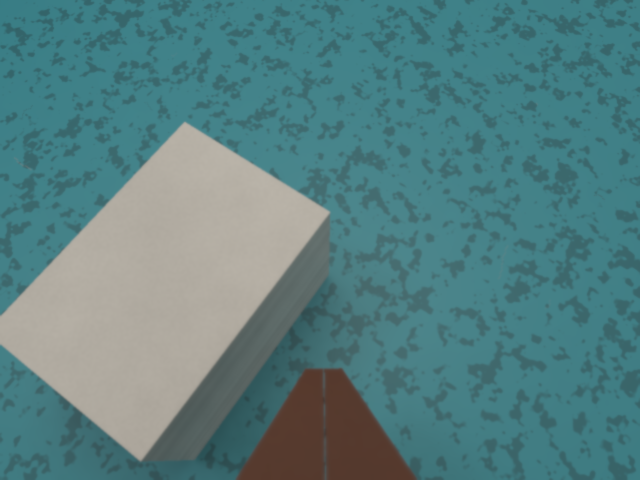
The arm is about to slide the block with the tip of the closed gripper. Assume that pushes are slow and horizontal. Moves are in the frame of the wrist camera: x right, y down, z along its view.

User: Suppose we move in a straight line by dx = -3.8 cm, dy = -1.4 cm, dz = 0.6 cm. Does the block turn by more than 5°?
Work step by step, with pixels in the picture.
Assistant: The push goes from [324, 391] to [165, 326].
In the picture, it goes mostly left.
The center of mass is at [189, 297]. Projected to the push's height, it's at [174, 279].
The push's line passes below the center of mass.
Pushing left, below the center of mass, turns it clockwise.
Answer: Yes.
